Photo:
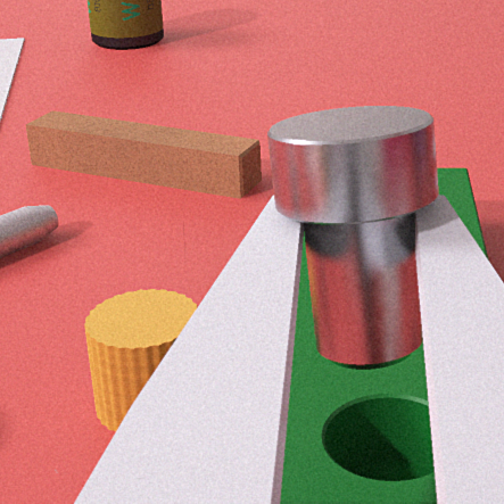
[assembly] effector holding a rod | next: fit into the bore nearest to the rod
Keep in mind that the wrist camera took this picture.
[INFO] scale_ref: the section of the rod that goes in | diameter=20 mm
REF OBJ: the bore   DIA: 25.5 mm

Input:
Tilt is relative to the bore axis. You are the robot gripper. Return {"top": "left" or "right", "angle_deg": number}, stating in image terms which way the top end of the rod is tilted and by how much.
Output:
{"top": "left", "angle_deg": 5.1}

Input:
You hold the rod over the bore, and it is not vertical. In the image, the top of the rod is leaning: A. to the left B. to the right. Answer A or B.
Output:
A

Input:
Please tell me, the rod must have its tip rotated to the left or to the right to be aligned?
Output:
To the left.

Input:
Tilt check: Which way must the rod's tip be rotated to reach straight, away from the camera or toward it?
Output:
The tip must be rotated 8.7° away from the camera.

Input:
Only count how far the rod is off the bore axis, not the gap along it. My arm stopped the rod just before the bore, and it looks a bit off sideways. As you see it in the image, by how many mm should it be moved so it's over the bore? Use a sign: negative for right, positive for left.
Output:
-4.0 mm
